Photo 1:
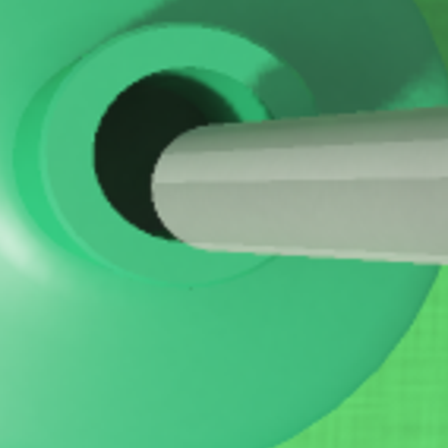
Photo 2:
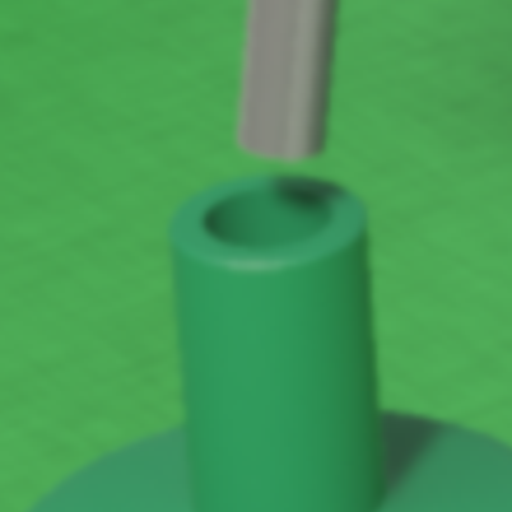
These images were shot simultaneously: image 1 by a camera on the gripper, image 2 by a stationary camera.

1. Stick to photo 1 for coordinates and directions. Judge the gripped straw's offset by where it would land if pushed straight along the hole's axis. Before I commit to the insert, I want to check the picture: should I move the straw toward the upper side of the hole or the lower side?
Move it toward the upper side in the picture.
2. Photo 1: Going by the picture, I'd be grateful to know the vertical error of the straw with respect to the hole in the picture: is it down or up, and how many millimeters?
Down, 2.3 mm
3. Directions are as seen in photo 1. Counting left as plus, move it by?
0.6 mm
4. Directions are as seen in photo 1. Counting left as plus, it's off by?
-0.6 mm
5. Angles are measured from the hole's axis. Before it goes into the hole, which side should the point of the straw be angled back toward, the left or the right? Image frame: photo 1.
It should be angled back toward the right.
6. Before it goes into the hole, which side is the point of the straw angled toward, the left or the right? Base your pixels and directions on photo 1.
It's angled toward the left.
